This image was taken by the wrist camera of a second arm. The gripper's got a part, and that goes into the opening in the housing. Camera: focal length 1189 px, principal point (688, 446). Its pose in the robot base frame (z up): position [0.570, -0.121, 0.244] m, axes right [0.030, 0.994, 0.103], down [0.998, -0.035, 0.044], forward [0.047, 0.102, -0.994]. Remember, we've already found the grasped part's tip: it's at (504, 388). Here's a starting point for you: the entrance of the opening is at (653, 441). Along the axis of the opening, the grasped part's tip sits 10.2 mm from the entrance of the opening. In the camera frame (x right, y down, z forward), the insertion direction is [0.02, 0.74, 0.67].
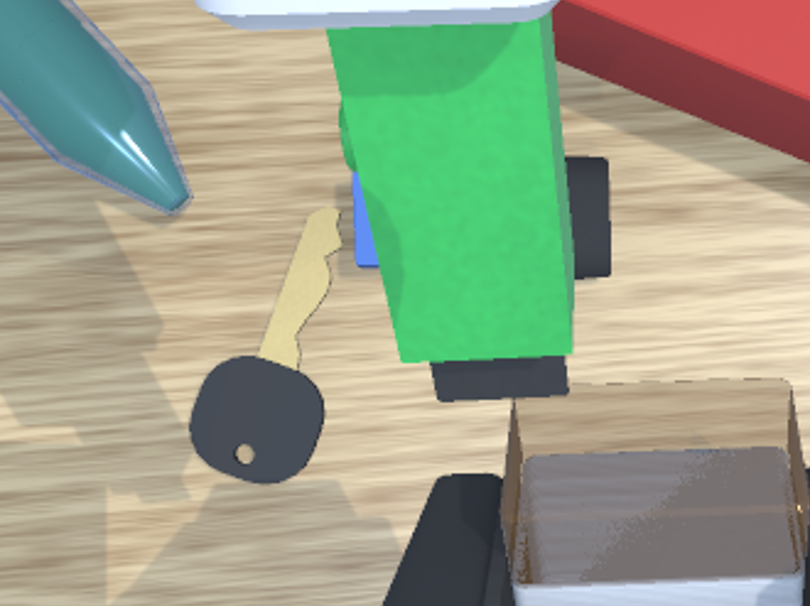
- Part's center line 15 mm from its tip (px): (474, 193)
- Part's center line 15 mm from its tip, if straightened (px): (474, 193)
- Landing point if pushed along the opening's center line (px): (521, 495)
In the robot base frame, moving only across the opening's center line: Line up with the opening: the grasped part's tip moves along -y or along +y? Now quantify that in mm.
10.1 mm +y
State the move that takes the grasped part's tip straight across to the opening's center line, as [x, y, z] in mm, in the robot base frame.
[-3.5, 10.1, -3.3]
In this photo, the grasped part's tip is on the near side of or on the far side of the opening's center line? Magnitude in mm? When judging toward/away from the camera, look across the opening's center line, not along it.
4.5 mm to the near side
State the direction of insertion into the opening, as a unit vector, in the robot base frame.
[0.77, 0.06, -0.64]
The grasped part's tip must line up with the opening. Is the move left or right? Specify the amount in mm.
10.3 mm right
